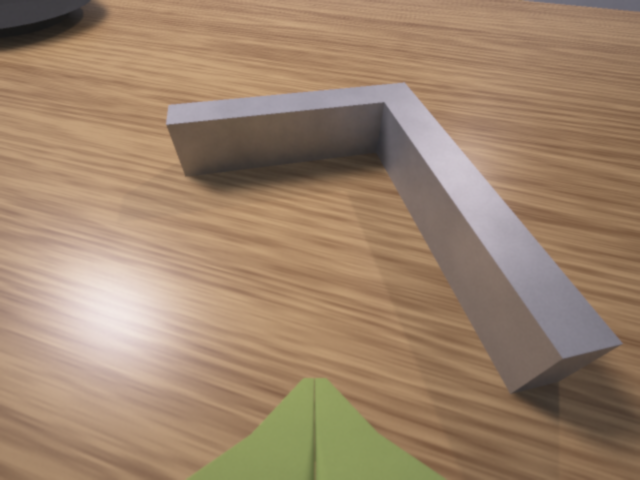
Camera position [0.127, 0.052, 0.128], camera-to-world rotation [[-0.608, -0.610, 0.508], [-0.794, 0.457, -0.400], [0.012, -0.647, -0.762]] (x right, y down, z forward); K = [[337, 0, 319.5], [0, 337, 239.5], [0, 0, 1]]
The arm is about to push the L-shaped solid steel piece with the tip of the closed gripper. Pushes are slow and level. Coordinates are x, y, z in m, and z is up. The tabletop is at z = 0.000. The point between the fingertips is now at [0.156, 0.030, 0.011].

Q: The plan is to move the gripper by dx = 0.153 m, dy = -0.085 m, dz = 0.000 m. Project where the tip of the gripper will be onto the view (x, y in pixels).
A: [278, 112]

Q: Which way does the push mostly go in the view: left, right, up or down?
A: up

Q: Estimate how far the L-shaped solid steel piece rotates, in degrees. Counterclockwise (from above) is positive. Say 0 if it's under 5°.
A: -16
